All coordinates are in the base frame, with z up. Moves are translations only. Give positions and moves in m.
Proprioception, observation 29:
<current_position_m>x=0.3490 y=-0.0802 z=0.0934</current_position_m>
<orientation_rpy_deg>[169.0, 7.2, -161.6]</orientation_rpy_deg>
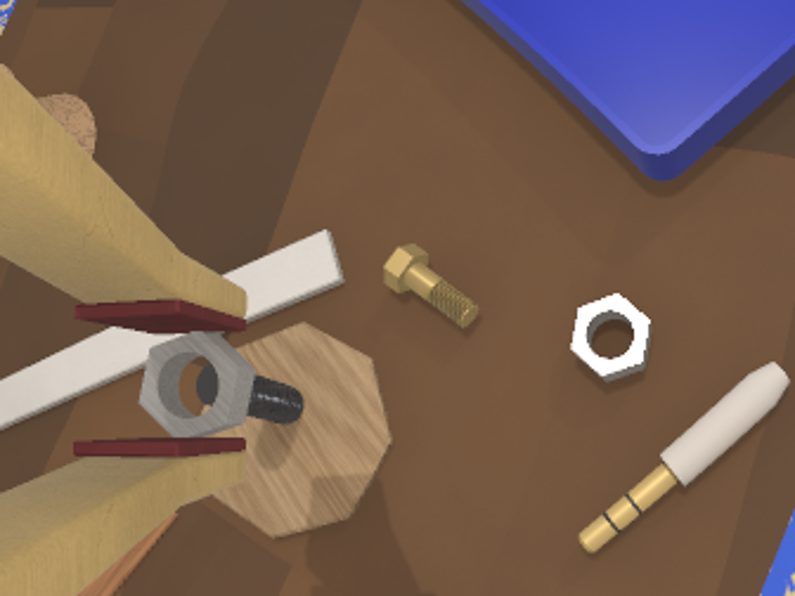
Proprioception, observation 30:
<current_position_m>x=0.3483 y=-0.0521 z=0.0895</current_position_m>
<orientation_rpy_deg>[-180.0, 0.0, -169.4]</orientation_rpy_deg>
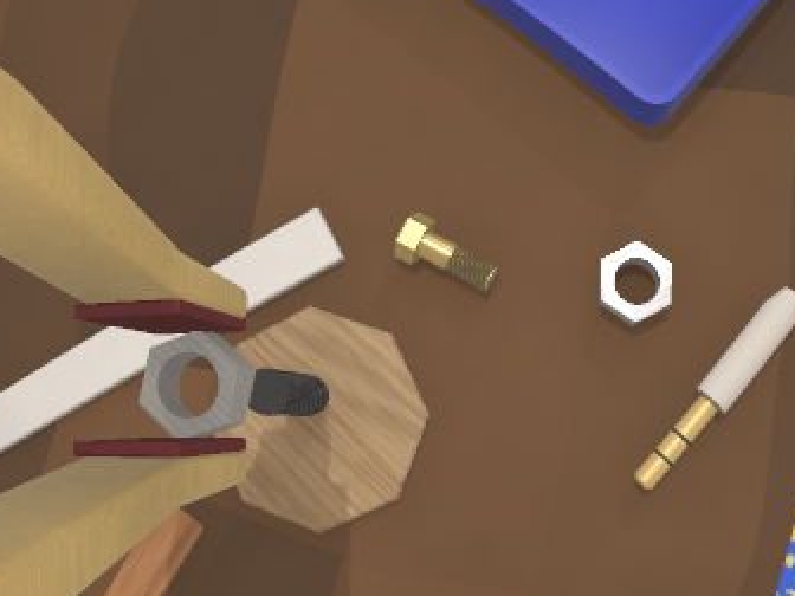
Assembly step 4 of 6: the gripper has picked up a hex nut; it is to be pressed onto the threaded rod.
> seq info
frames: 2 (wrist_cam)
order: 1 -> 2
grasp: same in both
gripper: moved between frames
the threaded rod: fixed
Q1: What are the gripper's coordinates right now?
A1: x=0.3483 y=-0.0521 z=0.0895
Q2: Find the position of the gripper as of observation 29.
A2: x=0.3490 y=-0.0802 z=0.0934
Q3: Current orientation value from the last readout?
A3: [-180.0, 0.0, -169.4]
